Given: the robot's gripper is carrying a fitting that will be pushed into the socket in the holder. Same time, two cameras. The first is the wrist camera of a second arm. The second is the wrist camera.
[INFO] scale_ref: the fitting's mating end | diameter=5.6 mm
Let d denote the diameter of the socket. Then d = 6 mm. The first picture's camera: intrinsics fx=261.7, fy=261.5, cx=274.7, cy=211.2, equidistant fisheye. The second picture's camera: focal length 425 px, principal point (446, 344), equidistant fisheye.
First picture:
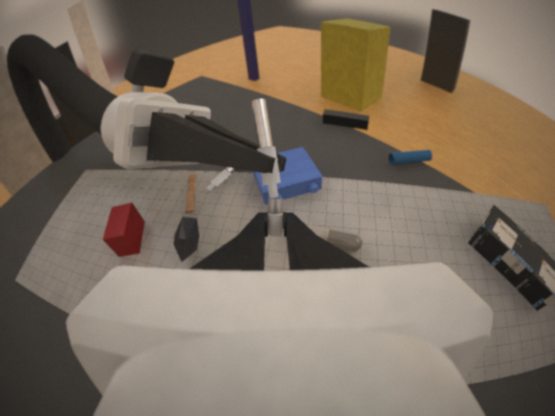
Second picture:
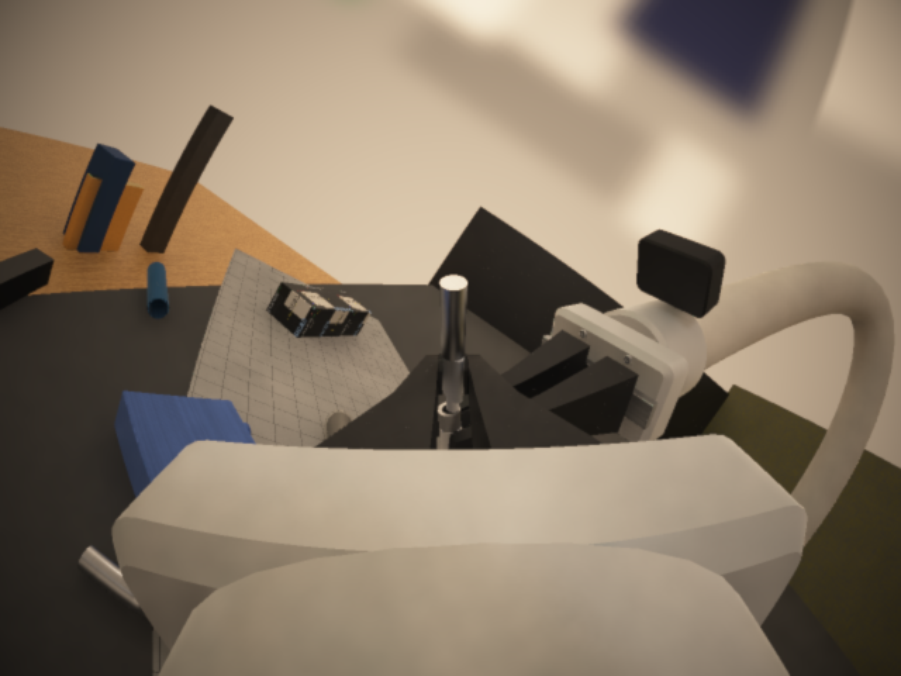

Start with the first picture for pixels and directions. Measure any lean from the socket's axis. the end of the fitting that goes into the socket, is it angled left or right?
right

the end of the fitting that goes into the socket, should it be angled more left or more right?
left

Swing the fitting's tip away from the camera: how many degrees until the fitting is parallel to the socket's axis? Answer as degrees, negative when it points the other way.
2

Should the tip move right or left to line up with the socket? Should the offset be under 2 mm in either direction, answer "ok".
ok

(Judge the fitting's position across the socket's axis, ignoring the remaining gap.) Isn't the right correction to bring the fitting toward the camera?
No

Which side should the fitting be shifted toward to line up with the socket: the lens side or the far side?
the far side
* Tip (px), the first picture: (273, 197)
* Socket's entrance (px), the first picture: (275, 198)
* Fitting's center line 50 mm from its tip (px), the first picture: (261, 120)
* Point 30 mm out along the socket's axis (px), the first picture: (275, 151)
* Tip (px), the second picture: (452, 407)
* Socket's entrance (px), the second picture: (448, 409)
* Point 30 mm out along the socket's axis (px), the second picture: (444, 351)
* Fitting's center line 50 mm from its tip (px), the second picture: (453, 314)
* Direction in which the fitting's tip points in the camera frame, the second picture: [0.00, 0.75, 0.66]
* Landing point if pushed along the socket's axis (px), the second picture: (452, 409)
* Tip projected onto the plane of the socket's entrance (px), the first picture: (273, 198)

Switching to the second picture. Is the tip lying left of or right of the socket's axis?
Right
